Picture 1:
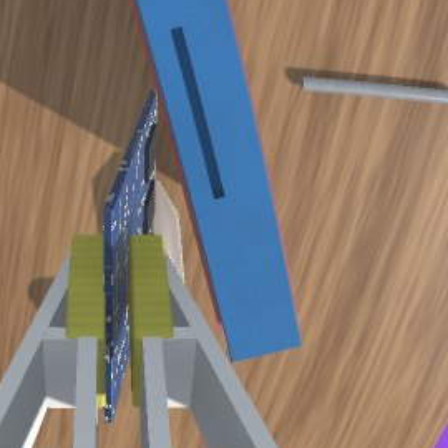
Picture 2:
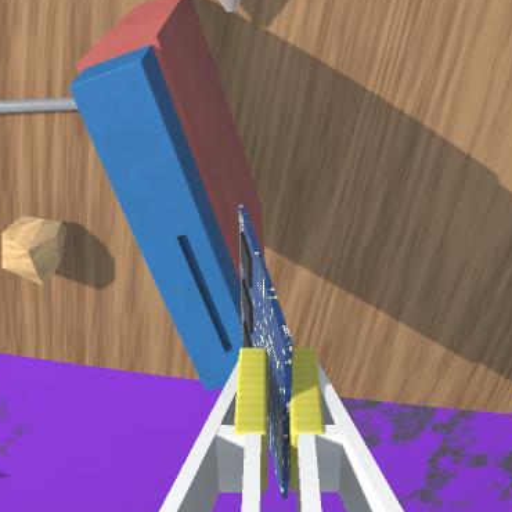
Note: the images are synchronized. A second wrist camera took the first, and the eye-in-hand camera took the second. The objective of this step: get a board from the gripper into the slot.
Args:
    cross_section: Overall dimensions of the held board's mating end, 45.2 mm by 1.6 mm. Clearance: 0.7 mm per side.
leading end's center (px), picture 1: (152,176)
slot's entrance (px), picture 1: (199,116)
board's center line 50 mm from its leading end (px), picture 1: (121,281)
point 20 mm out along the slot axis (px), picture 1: (206,142)
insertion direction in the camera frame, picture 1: [0.03, -0.40, 0.91]
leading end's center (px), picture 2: (243,274)
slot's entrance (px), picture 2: (206,297)
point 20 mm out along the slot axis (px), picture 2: (203,336)
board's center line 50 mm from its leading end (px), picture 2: (273,384)
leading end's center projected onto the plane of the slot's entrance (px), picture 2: (243,260)
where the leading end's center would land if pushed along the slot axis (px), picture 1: (151,164)
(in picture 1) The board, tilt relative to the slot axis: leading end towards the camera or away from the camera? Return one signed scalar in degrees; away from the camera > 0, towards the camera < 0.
-1
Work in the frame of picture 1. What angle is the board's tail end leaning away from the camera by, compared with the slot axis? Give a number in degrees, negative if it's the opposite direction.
1
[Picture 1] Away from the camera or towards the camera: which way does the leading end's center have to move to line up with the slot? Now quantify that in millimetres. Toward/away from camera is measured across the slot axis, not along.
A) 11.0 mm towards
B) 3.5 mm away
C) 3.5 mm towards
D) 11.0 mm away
A
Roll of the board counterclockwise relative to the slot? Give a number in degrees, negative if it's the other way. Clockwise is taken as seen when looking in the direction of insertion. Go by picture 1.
-16
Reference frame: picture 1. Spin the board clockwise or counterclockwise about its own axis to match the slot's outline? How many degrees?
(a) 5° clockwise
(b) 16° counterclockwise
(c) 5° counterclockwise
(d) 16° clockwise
b
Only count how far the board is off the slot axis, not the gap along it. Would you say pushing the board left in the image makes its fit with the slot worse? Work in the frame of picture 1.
Yes
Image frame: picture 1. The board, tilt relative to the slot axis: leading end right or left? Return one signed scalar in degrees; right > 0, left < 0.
8
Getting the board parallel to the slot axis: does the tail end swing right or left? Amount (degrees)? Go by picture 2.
left, 8°
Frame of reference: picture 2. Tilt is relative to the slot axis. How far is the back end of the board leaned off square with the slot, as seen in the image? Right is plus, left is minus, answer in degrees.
8°
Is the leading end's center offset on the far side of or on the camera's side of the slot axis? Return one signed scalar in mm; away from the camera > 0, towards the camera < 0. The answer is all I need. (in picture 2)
-14.1
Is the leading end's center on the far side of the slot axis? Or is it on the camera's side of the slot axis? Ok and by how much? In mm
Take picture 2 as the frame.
camera's side, 14.1 mm
